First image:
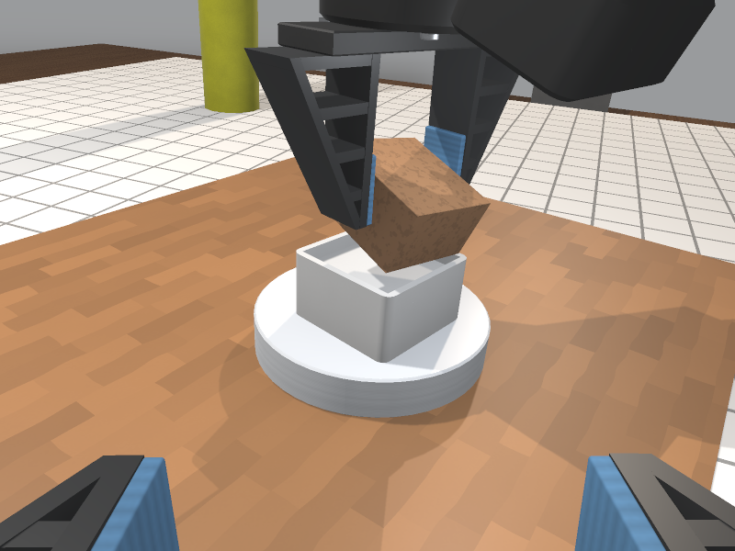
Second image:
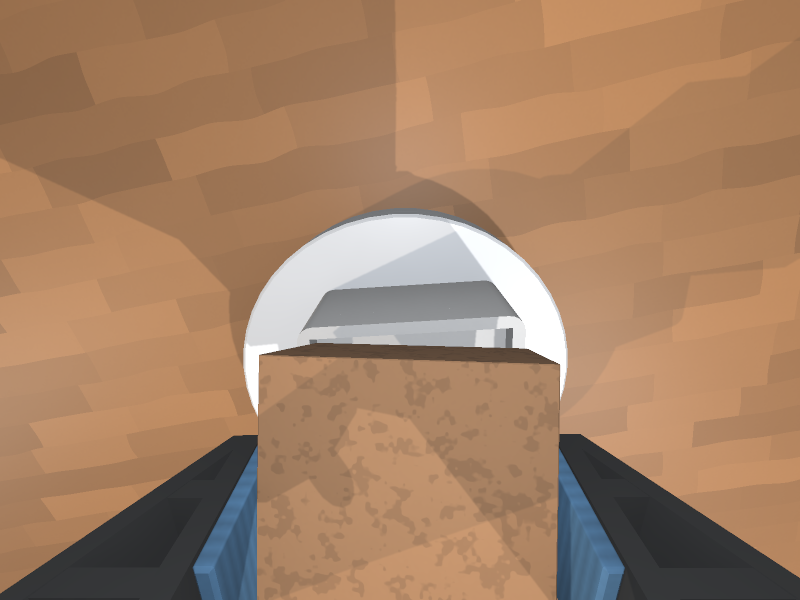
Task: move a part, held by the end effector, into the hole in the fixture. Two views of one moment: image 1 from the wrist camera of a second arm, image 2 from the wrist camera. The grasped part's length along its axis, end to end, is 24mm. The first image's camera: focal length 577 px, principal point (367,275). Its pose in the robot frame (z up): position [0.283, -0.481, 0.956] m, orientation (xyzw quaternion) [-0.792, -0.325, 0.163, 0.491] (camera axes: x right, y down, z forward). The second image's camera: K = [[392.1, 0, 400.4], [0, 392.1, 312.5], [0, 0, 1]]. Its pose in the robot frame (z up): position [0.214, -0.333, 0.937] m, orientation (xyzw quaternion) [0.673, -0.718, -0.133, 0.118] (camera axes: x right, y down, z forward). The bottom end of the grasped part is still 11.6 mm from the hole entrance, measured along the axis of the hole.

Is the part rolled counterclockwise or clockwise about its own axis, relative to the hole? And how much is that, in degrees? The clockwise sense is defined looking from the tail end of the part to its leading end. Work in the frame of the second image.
Clockwise, 3.2°

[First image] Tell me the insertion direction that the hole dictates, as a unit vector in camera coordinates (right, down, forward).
[-0.06, 0.88, 0.47]

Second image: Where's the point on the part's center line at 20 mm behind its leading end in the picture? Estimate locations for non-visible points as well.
(402,499)

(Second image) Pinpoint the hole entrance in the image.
(415,419)

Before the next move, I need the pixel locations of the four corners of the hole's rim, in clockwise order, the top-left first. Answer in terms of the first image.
(302,251), (377,223), (460,256), (388,293)

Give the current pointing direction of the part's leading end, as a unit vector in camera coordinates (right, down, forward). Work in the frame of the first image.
[-0.39, 0.73, 0.57]

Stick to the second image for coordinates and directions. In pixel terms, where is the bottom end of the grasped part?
(416,450)

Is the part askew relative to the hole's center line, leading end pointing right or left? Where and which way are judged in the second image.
Right

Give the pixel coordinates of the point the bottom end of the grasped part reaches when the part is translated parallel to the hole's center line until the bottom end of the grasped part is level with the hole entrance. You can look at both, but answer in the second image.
(414,414)

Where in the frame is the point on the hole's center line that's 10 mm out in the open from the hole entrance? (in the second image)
(417,450)

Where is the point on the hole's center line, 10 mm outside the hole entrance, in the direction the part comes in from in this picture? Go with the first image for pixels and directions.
(384,229)

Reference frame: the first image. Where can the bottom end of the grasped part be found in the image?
(387,226)

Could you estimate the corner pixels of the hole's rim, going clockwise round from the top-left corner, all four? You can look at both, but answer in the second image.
(309,339), (513,327), (507,488), (334,496)

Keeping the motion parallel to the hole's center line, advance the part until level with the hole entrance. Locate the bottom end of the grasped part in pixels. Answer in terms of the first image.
(385,255)

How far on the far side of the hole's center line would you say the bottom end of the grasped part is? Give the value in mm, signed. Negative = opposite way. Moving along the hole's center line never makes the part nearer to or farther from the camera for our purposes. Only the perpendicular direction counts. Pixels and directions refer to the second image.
-1

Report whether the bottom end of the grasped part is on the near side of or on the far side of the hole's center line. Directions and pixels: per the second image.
Near side

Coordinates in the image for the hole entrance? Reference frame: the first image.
(382,254)

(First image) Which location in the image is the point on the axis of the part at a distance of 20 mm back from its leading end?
(411,180)

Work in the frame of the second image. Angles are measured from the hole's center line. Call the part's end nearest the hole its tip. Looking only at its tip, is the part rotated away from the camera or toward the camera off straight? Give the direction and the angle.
Away from the camera, 20.9°
